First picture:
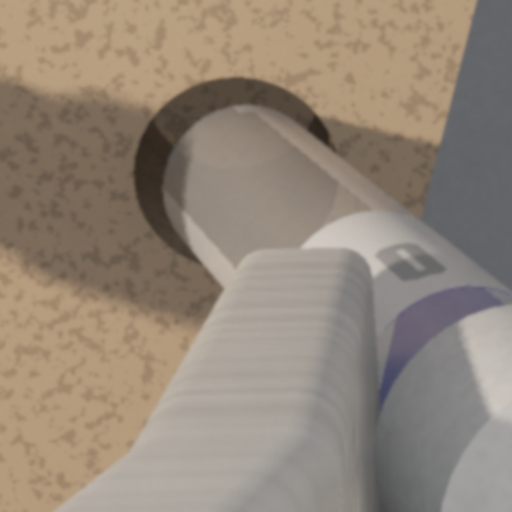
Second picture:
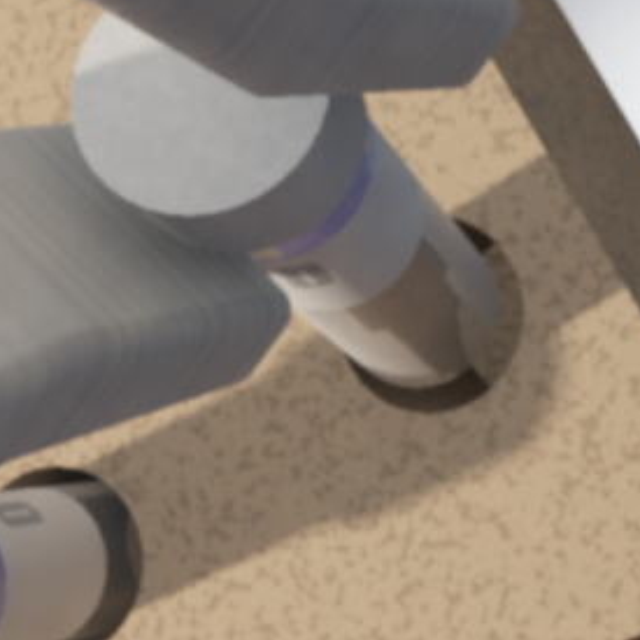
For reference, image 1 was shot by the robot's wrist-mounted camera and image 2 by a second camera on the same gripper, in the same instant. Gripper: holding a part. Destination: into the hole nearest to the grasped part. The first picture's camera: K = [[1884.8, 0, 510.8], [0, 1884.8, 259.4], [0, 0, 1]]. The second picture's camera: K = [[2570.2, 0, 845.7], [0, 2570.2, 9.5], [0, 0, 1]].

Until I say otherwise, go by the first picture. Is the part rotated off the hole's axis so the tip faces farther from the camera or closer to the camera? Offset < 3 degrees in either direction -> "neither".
neither
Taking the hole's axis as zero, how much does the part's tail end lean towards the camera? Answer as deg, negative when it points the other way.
1
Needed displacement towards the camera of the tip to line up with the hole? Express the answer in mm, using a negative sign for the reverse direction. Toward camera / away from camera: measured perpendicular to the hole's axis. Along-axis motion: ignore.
-0.1
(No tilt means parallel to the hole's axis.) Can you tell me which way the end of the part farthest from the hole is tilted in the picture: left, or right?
Right
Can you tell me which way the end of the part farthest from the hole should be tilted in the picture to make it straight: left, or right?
Left
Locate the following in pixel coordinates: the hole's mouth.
[237, 175]
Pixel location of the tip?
[240, 181]
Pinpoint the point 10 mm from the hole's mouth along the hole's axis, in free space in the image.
[238, 215]
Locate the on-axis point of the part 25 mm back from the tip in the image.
[340, 277]
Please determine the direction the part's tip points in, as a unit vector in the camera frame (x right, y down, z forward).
[-0.40, -0.30, 0.87]
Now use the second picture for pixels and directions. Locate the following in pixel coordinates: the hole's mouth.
[430, 314]
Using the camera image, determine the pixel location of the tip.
[423, 311]
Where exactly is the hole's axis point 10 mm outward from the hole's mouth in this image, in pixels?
[382, 313]
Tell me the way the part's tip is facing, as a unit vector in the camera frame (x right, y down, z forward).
[0.05, 0.32, 0.95]
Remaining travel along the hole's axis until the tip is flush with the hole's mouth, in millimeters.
1.6 mm
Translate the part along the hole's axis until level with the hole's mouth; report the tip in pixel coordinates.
[431, 311]
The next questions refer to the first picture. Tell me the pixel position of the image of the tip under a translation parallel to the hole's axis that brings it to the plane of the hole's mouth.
[239, 174]
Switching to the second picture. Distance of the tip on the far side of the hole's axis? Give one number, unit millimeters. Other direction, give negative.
-0.1
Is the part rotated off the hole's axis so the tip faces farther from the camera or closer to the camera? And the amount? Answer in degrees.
9 degrees farther
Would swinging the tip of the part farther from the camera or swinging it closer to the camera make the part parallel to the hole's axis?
Closer
